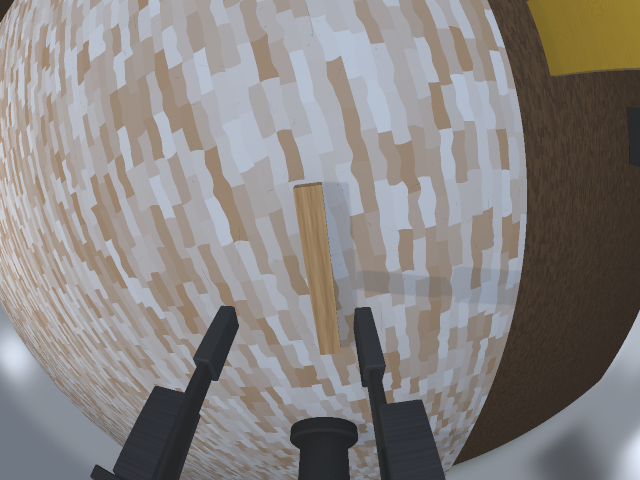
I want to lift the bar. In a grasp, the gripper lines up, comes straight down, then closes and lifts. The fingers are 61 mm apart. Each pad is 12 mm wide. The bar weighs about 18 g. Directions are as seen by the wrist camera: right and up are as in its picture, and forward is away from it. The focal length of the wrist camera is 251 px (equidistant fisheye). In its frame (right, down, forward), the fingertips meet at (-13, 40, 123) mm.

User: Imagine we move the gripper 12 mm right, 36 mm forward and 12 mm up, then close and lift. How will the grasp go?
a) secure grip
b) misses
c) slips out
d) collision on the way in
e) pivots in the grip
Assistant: b
